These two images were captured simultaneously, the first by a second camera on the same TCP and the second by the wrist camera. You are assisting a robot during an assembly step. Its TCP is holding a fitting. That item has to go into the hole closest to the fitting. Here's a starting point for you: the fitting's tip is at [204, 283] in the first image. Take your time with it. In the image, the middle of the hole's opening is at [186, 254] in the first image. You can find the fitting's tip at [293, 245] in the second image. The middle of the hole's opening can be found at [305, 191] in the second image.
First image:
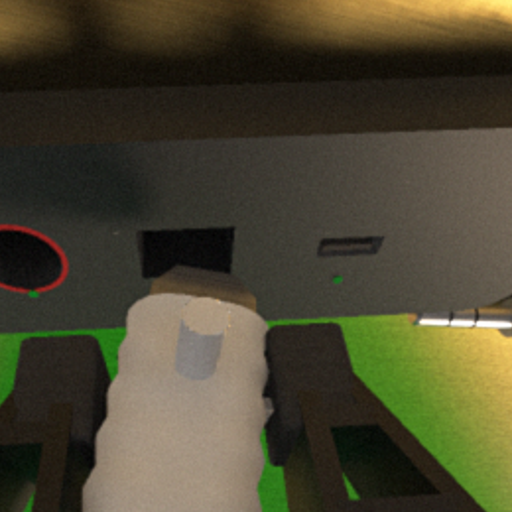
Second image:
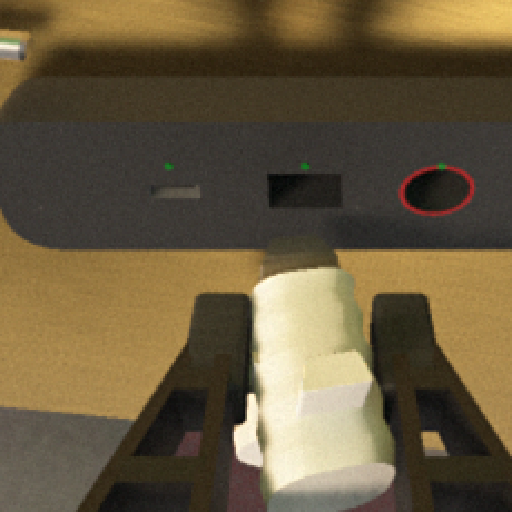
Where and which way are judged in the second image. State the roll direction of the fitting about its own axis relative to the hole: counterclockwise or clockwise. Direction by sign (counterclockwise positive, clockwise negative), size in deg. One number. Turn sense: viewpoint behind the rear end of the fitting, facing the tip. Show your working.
Across its tip, its midline runs from [271, 247] to [314, 243]
Matched to the hole, that would run from [271, 248] to [314, 241]
So it's rolled about 7° clockwise
Answer: -7
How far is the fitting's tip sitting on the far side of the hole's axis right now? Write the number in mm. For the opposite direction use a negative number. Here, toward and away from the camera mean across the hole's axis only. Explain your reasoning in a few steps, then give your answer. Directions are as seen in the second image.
The second image: tip at [293, 245], hole at [305, 191]
The first image: tip at [204, 283], hole at [186, 254]
Let g be the gap along the axis, d the offset away from the second image's camera, and s the offset to the right in the second image
s ≈ -2.6 mm
In the second image it looks 11.3 mm out along the axis: 0.79 g + 0.61 d + 0.01 s = 11.3
In the first image it looks 5.1 mm out along the axis: 0.71 g - 0.7 d - 0.03 s = 5.1
Solving: g = 11.1 mm, d = 4.1 mm
Answer: 4.1
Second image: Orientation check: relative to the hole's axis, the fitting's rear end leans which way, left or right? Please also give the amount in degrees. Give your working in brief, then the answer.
Tip at [293, 245]
30 mm back along its center line: [317, 403]
If it were straight, that would be at [287, 405]
The difference has a component of 30.1 px right
At about 5.65 px/mm, that's 30.1 / 5.65 = 5.3 mm
Its rear end leans asin(5.3 / 30) = 10° that way, so its tip points left
Answer: 10 degrees right
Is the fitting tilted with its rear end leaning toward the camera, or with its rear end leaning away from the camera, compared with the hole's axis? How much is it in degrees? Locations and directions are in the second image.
1 degree away
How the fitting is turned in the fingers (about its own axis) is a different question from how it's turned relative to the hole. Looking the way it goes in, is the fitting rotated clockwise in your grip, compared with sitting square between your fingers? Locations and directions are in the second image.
Yes
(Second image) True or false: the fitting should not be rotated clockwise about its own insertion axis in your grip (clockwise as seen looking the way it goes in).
True
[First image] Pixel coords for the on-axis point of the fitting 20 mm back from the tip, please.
[189, 384]
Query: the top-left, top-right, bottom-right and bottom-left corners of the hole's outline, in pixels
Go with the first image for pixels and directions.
[135, 230], [235, 226], [230, 274], [142, 278]
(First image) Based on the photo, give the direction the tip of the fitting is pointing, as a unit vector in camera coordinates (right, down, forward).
[0.12, -0.83, 0.55]
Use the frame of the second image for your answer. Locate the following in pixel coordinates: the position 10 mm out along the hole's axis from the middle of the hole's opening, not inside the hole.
[305, 229]
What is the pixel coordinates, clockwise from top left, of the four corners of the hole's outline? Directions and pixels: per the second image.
[267, 173], [343, 173], [342, 208], [269, 208]
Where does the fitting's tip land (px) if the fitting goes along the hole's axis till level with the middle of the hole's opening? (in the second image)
[294, 202]
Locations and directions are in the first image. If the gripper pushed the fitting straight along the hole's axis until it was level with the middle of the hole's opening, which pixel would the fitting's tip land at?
[200, 237]
